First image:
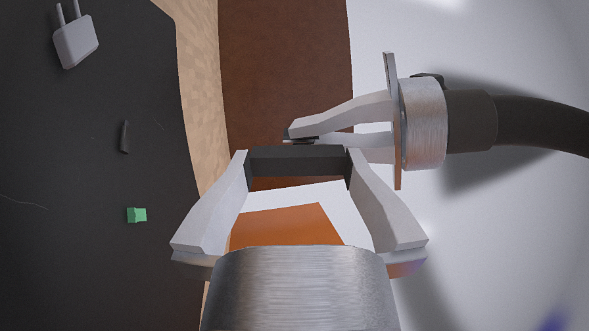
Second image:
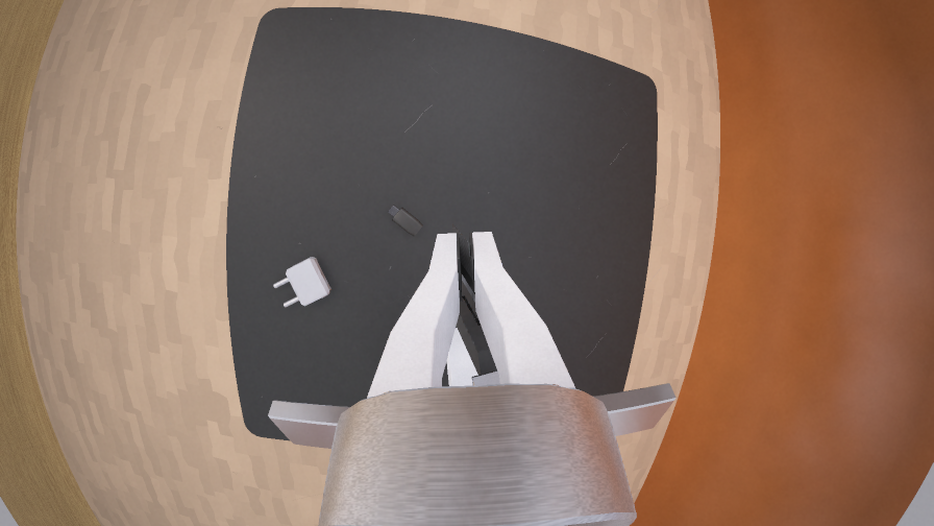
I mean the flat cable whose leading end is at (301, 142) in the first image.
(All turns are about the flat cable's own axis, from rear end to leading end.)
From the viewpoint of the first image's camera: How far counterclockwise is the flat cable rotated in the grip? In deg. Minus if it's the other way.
-13

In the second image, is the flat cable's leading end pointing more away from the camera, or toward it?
Away

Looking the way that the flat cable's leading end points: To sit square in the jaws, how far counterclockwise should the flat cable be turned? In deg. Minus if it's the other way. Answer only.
-13

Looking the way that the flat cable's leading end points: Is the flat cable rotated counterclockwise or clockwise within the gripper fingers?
Counterclockwise

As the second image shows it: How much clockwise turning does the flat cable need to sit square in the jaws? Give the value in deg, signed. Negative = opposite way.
13
